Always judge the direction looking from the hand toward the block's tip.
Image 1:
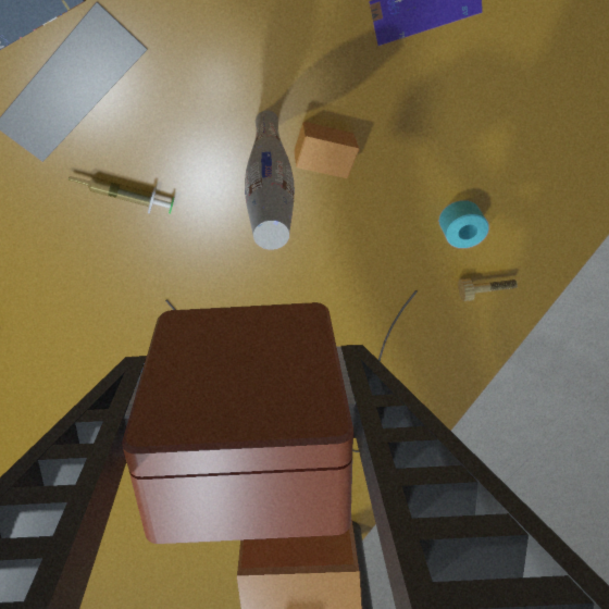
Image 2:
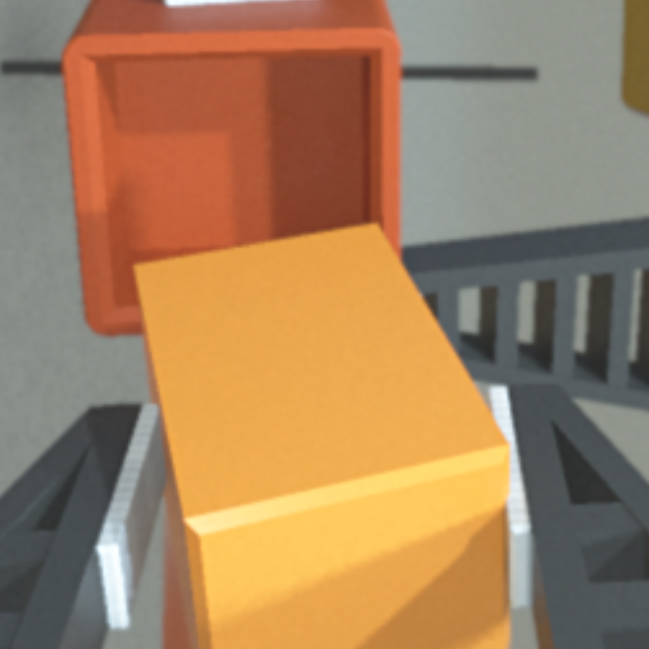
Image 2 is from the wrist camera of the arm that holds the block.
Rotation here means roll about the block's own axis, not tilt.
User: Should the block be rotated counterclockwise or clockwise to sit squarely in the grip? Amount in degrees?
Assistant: 1° counterclockwise
